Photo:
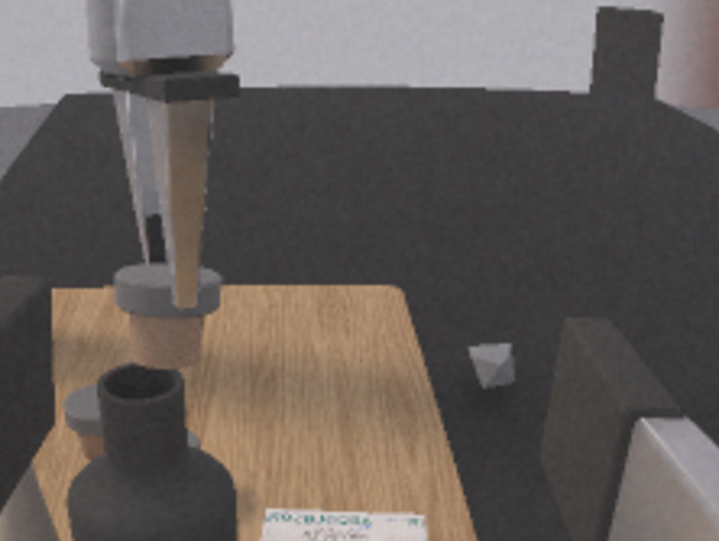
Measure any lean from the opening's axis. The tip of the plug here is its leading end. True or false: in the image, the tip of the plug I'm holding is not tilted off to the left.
False

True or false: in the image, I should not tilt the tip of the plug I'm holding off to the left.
True

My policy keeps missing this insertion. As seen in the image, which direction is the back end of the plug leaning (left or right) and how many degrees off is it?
Right, 6 degrees

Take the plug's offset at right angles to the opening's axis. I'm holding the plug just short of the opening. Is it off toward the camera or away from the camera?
It's off toward the camera.

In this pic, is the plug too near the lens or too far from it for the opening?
Too near

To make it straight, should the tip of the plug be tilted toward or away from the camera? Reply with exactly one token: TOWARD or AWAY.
AWAY

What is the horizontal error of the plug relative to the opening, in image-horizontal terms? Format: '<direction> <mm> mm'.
right 9.1 mm

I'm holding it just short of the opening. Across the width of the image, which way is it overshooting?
To the right.

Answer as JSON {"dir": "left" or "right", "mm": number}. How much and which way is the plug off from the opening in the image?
{"dir": "right", "mm": 9.1}
